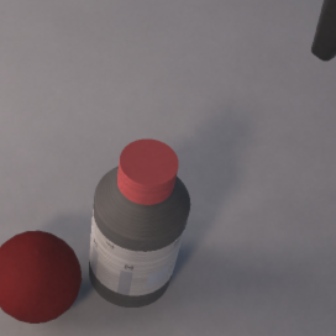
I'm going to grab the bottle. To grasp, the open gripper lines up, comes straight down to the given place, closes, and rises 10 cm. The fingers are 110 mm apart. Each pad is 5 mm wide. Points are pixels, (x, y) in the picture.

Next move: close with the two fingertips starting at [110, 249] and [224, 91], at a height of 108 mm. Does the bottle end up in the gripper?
No
